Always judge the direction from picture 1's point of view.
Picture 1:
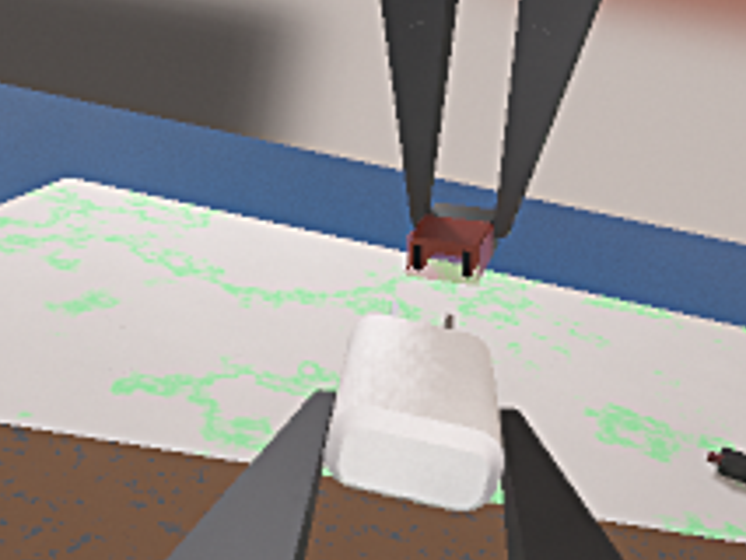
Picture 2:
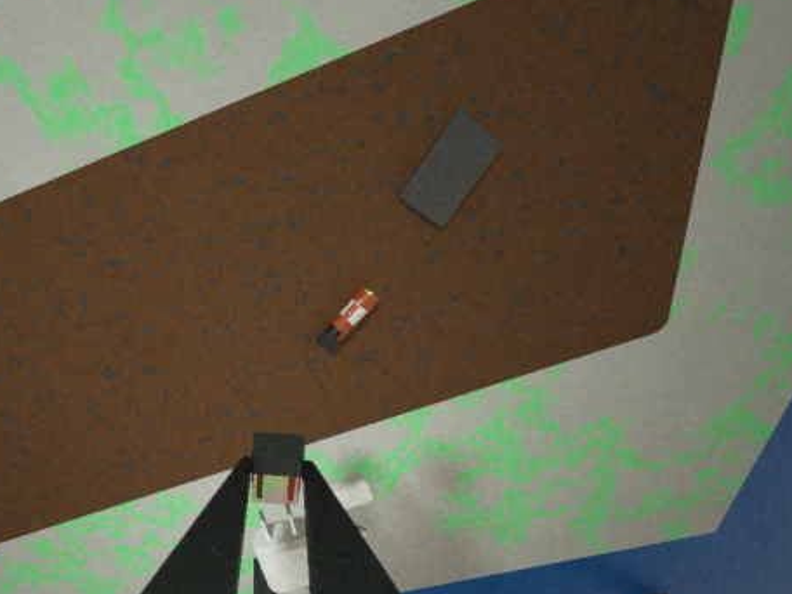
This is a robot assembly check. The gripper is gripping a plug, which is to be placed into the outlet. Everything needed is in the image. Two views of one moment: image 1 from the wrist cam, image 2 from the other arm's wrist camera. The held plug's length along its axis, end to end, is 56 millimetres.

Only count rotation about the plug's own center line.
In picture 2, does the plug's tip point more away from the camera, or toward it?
Toward
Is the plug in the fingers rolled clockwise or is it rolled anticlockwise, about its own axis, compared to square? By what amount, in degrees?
Clockwise, 8.1°
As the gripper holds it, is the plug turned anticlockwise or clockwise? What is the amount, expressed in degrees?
Clockwise, 8.1°
